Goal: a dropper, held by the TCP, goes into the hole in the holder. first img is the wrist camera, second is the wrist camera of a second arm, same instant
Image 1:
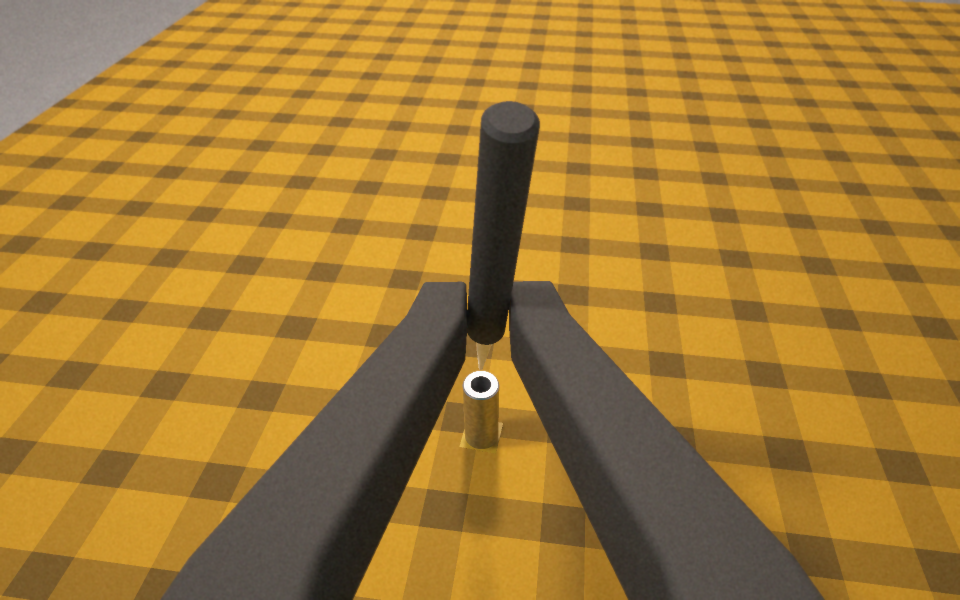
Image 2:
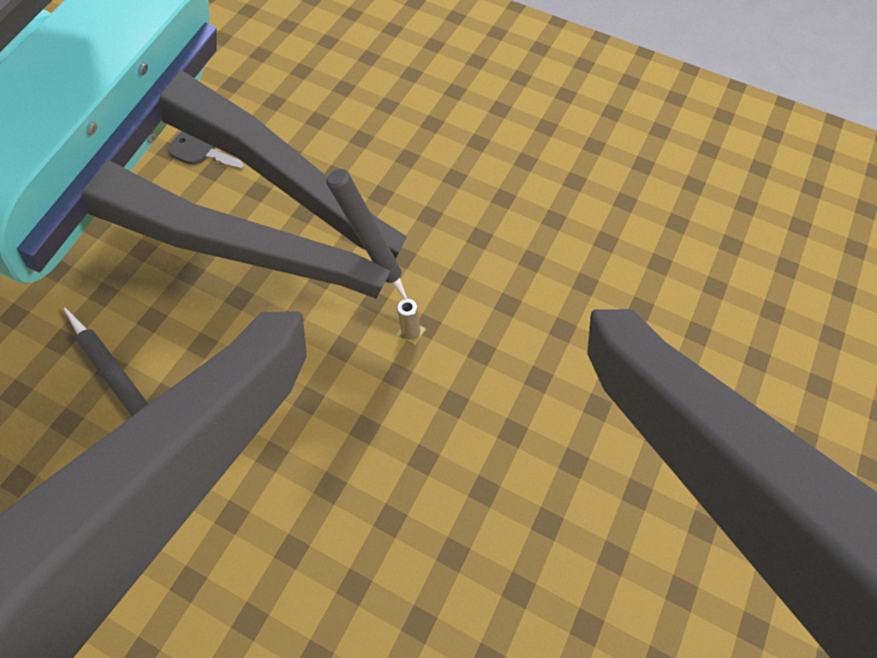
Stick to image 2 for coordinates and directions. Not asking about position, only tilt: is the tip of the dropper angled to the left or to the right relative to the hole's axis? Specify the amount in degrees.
right, 13°
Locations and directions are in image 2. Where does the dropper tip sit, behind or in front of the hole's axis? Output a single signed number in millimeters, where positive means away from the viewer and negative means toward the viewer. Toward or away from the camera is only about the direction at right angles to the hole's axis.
0.0
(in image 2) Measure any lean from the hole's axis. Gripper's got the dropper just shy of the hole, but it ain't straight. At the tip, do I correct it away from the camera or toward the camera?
Away
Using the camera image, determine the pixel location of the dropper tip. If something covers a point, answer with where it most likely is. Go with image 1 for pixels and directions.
(480, 368)
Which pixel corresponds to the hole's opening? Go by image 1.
(480, 384)
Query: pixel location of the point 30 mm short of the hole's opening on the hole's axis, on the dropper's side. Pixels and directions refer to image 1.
(479, 302)
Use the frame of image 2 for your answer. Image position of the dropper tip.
(405, 299)
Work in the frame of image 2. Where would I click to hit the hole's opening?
(407, 306)
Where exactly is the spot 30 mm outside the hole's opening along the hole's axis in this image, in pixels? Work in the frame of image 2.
(401, 269)
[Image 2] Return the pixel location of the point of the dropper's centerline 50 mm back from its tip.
(367, 231)
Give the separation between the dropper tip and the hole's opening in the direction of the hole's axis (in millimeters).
6.5 mm
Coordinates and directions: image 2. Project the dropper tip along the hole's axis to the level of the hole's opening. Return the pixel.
(407, 306)
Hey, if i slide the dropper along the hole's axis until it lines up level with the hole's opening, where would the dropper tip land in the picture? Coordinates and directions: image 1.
(481, 384)
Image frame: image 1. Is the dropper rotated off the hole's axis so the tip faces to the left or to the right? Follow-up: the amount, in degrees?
left, 3°
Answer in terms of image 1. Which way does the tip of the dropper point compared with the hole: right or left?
Left
